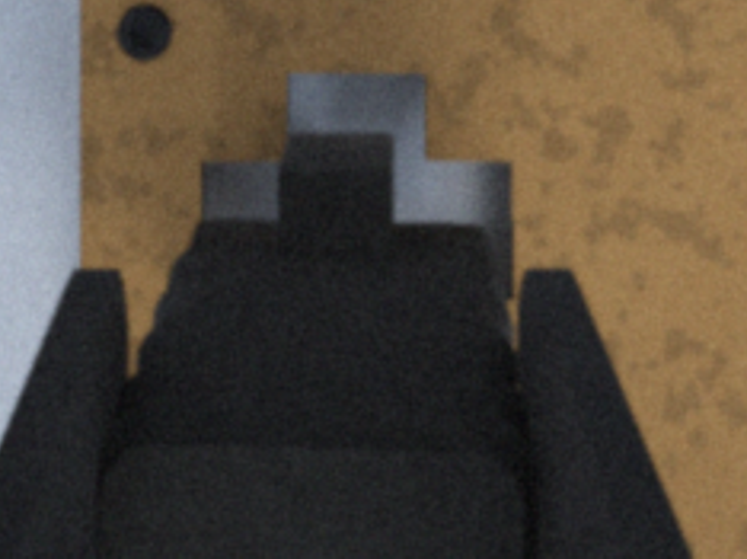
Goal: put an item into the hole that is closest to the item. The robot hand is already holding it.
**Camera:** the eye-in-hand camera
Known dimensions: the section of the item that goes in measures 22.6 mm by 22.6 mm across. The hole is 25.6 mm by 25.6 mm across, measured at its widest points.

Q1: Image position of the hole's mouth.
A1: [356, 230]

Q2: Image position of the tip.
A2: [341, 268]

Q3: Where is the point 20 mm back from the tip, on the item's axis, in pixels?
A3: [330, 367]

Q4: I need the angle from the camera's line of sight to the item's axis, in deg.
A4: 18.6

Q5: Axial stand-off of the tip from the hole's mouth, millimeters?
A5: 3.6 mm

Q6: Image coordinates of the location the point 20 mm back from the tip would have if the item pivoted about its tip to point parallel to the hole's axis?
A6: [340, 377]

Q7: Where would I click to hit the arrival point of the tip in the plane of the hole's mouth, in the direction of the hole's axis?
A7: [342, 252]

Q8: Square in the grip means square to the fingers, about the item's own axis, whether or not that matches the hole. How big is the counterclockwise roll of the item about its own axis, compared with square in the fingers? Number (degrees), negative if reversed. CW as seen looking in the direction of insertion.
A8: -0.1

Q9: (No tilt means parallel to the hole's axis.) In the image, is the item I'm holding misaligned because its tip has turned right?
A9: Yes

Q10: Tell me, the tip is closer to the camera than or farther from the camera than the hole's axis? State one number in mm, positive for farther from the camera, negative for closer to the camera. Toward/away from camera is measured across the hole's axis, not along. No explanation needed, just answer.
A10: 1.8

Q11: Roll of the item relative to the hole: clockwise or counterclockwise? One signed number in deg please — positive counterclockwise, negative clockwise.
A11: 0.0

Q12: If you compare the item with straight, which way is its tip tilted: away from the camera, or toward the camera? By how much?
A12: Away from the camera, 1.9 degrees

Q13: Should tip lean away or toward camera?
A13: toward
